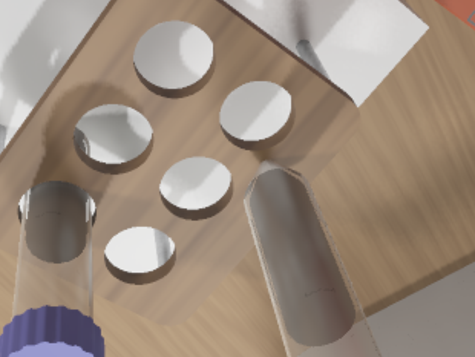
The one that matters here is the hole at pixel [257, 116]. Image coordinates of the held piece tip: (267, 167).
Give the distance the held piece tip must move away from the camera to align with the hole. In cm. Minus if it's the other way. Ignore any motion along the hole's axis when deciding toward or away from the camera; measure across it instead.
-1.45

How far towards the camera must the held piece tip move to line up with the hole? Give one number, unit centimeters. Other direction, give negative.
1.45
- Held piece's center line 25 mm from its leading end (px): (284, 216)
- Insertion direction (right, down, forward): [-0.21, -0.57, 0.79]
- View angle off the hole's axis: 28 deg
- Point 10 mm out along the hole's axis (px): (264, 134)
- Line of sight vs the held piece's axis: 32 deg
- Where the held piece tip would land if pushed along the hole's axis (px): (265, 163)
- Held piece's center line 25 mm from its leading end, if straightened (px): (284, 215)
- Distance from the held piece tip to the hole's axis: 1.47 cm
